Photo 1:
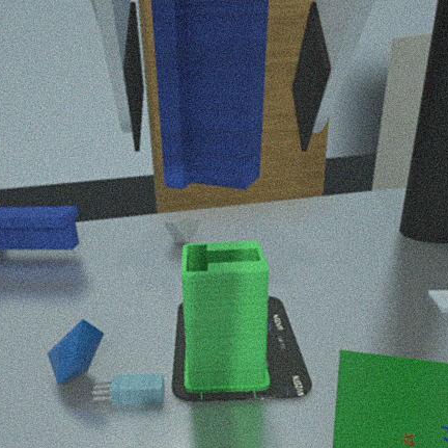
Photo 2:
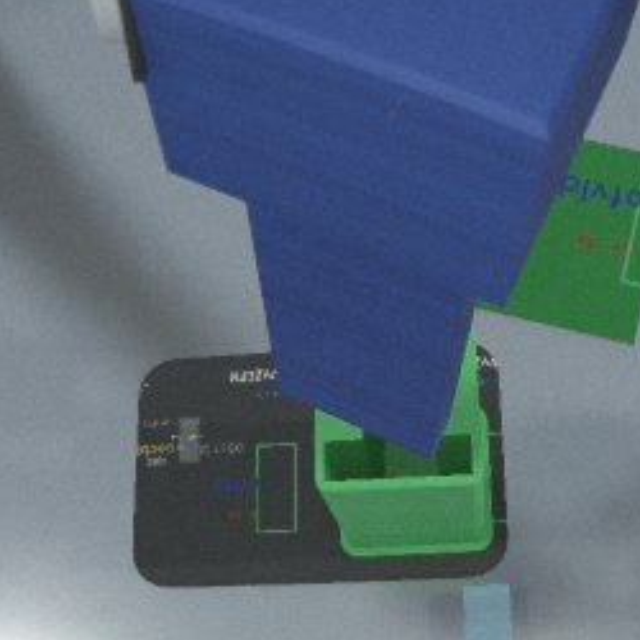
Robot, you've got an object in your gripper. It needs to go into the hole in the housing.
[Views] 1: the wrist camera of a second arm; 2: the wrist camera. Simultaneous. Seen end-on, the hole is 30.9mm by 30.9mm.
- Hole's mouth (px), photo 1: (222, 256)
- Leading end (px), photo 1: (217, 180)
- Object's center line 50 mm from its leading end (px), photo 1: (216, 29)
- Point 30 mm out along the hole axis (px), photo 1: (221, 184)
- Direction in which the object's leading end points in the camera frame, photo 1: [0.04, 0.82, 0.58]
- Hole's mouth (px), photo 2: (396, 407)
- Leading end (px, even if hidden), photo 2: (389, 357)
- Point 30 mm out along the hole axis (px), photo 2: (382, 353)
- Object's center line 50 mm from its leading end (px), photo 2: (398, 220)
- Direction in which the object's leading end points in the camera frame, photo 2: [0.01, 0.31, 0.95]
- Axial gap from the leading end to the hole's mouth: 32.0 mm
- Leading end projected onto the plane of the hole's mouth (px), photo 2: (403, 414)
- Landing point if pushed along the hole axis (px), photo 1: (219, 257)
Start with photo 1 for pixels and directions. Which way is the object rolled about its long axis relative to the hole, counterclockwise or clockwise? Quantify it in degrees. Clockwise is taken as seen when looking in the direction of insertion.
Clockwise, 26°
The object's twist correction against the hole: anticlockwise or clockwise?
The twist correction is anticlockwise.
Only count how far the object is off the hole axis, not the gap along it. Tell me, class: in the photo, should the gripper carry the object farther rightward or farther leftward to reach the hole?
It should carry it farther rightward.
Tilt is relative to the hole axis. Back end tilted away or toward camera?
toward
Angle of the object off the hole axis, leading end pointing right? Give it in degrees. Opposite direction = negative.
-1
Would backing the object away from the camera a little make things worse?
No
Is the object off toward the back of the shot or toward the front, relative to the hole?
Toward the front
